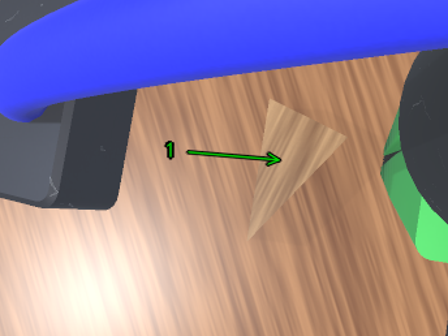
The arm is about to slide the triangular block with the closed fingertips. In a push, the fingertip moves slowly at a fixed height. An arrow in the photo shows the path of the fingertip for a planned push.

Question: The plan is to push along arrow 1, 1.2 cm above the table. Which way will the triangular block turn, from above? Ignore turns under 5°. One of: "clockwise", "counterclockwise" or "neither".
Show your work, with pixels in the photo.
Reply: The push goes from [188, 152] to [278, 159].
In the photo, it goes mostly right.
The center of mass is at [287, 160].
The push's line passes through the center of mass.
Pushing right, through the center of mass, slides it with almost no turn.
Answer: neither
